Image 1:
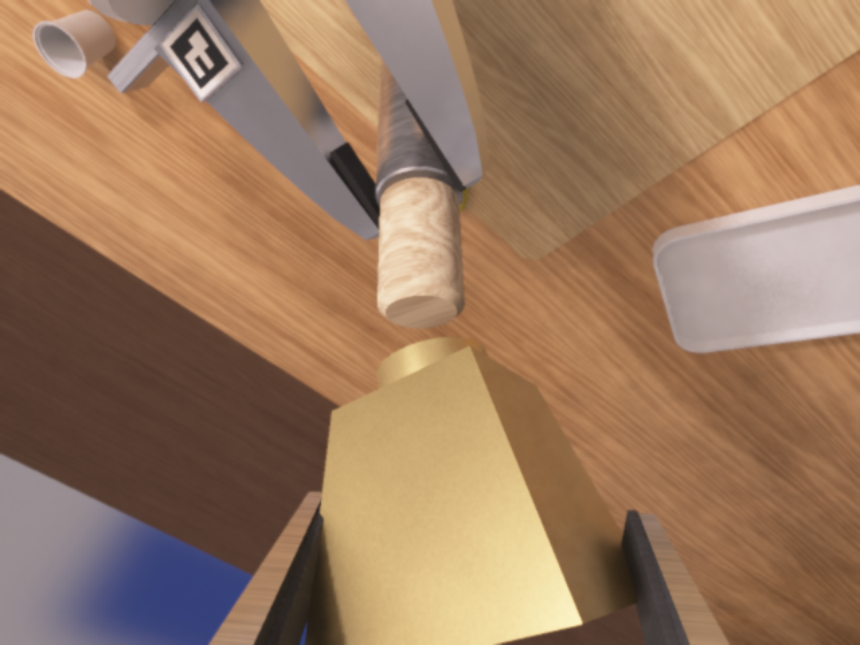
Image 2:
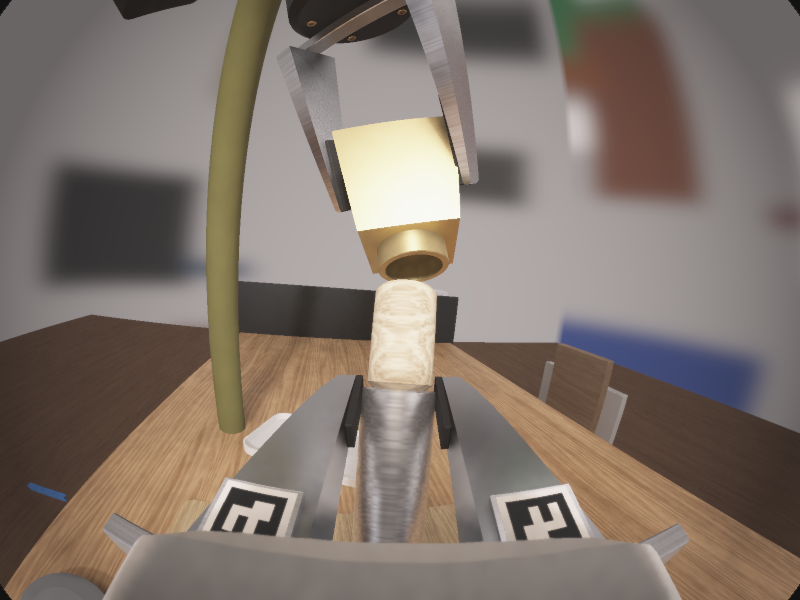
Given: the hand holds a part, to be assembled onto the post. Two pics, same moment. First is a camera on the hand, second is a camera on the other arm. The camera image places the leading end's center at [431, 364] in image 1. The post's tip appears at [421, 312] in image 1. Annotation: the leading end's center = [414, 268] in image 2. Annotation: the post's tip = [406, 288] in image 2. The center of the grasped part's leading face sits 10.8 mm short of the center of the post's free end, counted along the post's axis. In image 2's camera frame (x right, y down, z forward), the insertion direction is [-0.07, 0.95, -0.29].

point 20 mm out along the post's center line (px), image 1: [422, 389]
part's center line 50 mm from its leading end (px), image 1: [482, 579]
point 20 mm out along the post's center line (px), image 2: [410, 239]
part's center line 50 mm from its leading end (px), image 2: [400, 176]
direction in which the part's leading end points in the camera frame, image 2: [0.11, 0.93, -0.36]
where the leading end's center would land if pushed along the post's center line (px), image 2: [412, 294]
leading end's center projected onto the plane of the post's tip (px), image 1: [430, 325]

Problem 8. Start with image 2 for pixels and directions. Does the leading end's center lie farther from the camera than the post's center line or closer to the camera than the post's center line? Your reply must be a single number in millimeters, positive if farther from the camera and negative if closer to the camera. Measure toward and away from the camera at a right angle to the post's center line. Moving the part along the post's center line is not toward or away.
7.2

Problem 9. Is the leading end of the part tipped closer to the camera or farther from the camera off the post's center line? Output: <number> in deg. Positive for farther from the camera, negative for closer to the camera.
-4

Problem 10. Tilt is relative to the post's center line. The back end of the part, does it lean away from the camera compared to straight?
Yes

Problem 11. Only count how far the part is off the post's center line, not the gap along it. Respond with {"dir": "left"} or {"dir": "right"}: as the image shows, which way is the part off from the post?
{"dir": "right"}

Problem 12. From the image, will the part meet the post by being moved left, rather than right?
Yes

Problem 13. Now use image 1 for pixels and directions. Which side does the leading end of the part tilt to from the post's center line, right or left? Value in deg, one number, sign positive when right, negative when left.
-11

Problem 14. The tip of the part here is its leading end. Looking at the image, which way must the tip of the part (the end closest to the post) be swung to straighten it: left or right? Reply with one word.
right
